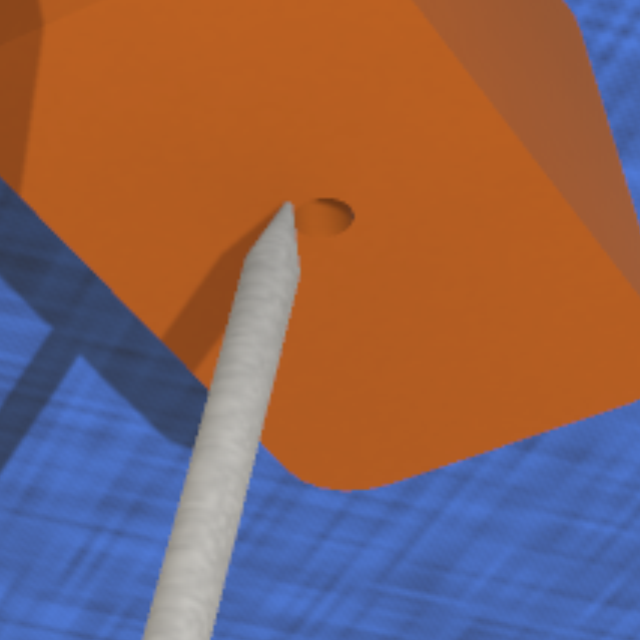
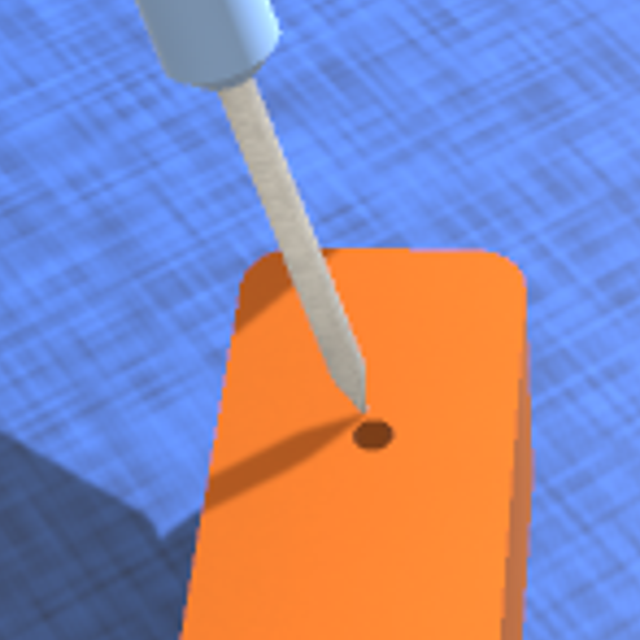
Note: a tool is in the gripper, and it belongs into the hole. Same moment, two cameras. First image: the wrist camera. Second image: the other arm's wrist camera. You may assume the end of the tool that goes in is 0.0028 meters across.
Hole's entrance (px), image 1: (323,218)
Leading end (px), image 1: (288,204)
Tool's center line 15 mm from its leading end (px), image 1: (226,443)
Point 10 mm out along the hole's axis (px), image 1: (350,382)
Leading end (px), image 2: (364,412)
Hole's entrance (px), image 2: (373,435)
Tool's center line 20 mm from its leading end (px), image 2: (285,212)
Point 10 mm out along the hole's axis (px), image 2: (364,351)
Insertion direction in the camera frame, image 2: [-0.02, 0.72, 0.70]
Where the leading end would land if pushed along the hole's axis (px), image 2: (364,413)
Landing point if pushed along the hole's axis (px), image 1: (288,201)
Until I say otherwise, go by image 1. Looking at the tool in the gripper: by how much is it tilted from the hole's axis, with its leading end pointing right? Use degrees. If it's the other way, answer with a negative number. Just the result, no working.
17
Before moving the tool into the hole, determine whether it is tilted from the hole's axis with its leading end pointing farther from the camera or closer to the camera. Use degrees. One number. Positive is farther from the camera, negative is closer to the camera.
4
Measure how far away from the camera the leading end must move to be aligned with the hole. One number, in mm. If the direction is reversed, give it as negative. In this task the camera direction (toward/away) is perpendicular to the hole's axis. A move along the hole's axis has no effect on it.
1.7
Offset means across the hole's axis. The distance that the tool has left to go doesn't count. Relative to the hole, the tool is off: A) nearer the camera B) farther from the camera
A
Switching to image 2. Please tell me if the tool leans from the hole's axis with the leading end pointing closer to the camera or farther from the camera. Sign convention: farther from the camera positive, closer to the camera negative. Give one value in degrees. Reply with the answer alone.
-13
